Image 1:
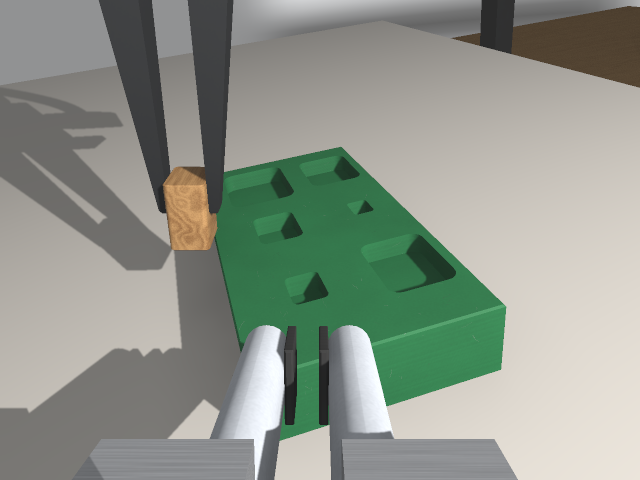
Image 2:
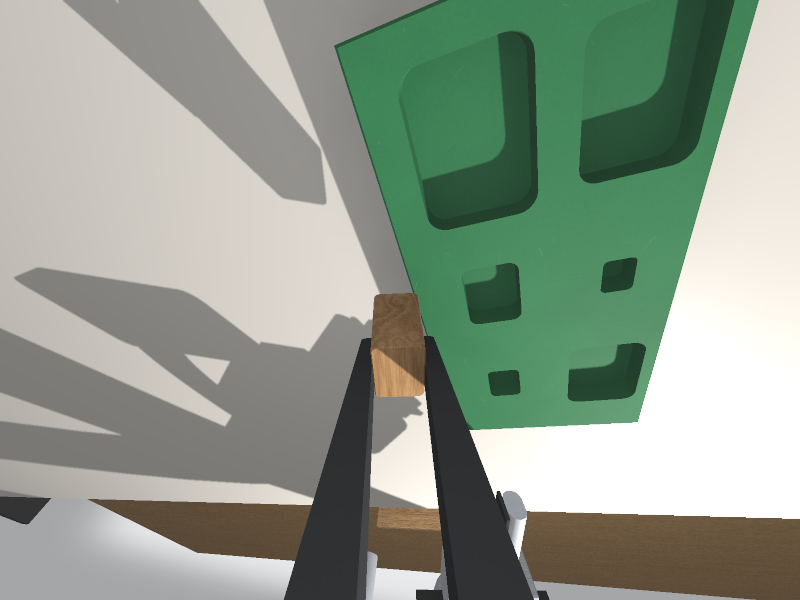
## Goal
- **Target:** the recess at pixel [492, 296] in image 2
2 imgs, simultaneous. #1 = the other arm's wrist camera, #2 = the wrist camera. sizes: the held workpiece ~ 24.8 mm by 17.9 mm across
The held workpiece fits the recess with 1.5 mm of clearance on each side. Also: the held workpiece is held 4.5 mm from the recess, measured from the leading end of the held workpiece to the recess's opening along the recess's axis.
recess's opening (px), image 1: (277,227)
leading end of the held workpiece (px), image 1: (195,238)
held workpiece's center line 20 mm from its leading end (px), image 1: (191,199)
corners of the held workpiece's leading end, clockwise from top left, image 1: (181,226), (218,227), (209,250), (169,250)
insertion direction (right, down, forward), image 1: [0.12, 0.86, 0.50]
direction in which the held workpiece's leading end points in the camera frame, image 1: [-0.02, 0.89, 0.46]
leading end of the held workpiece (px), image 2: (396,317)
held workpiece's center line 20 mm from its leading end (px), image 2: (398,350)
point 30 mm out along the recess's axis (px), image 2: (503,350)
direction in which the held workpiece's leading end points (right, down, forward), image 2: [-0.01, -0.59, 0.81]
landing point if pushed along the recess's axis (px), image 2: (397,311)
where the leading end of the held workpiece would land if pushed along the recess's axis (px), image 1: (197,246)
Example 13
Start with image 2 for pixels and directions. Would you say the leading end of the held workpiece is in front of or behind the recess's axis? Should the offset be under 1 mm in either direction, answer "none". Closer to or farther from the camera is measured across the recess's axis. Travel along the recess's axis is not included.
behind
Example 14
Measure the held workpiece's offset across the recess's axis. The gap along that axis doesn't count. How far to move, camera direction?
7.6 mm toward the camera.
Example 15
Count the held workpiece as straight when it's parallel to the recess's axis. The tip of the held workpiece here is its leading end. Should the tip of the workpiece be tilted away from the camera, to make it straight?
No
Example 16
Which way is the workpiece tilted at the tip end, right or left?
Left
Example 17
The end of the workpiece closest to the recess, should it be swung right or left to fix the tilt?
It should be swung right.
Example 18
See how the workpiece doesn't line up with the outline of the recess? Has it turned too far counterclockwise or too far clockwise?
clockwise
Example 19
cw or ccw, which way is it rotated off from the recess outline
cw
